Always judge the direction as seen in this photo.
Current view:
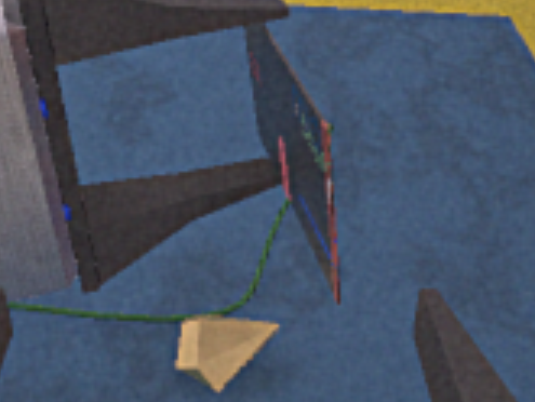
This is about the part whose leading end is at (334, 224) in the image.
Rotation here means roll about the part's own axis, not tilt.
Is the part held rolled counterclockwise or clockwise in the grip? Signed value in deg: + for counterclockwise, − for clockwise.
+5
